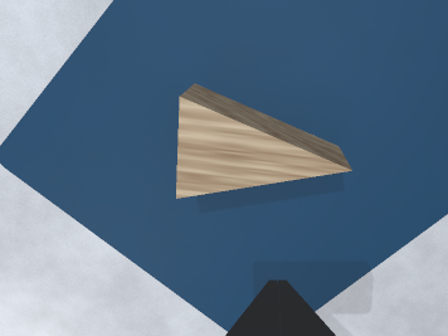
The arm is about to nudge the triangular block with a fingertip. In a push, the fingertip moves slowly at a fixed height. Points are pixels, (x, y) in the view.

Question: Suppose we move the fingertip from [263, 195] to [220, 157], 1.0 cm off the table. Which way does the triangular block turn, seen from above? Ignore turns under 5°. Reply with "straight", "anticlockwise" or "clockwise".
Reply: clockwise
